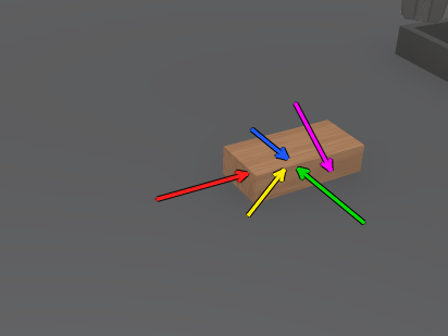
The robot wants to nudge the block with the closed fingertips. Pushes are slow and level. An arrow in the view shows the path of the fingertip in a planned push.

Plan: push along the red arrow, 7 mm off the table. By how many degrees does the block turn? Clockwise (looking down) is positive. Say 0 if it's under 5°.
0
